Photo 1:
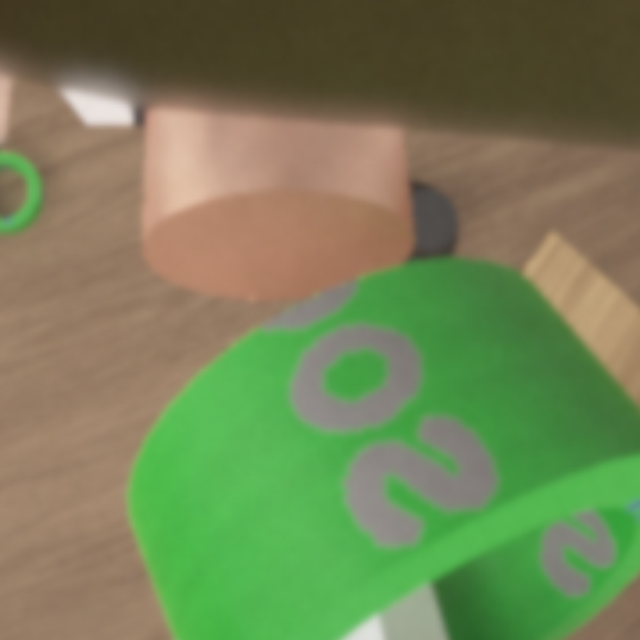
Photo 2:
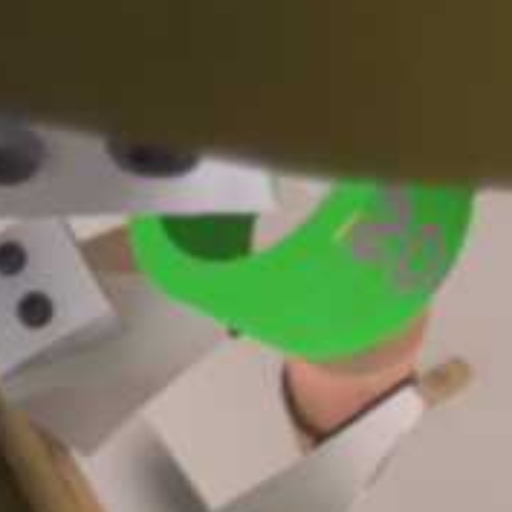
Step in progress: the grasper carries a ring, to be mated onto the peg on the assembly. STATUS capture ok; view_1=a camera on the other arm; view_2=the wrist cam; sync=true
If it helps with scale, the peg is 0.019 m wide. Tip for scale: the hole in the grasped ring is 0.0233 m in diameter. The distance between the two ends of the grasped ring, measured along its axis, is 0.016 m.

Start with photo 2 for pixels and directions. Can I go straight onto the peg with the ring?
No. Swing the ring's back end 31 deg right, pivoting on its leading end. Shift the ring 2 mm right and 5 mm to the near side. Then push it straight on.
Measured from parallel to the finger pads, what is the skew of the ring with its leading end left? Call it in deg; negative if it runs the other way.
-29
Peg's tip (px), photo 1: [278, 252]
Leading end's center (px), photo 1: [353, 437]
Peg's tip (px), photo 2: [352, 300]
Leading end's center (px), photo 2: [339, 216]
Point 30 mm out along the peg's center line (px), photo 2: [359, 174]
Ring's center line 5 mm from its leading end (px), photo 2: [313, 195]
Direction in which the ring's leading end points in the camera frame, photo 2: [0.50, 0.41, 0.76]
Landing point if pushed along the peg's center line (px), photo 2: [338, 264]
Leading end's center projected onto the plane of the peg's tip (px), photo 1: [343, 259]
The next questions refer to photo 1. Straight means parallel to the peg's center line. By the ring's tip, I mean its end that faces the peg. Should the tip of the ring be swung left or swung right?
It should be swung right.
